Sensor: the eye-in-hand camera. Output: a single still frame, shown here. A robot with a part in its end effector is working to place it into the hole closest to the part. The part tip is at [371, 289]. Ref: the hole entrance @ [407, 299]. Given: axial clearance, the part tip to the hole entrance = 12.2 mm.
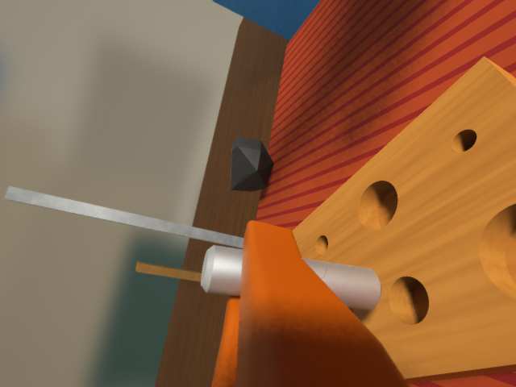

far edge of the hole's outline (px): [389, 296]
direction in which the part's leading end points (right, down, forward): [0.95, 0.19, 0.24]
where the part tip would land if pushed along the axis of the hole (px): [393, 293]
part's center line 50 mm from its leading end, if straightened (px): [262, 268]

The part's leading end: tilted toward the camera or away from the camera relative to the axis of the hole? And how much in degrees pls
toward, 7 deg

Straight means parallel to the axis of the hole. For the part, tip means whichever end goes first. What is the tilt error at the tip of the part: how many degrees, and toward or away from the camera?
7° toward the camera

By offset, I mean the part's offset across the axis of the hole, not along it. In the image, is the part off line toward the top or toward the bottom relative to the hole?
Toward the top

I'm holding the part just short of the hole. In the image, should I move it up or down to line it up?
down

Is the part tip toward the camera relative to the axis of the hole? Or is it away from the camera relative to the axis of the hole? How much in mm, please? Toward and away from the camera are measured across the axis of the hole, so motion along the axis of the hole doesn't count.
away, 7.2 mm

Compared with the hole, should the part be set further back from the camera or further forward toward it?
Further forward

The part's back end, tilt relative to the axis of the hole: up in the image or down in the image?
down

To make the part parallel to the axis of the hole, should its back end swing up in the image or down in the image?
up
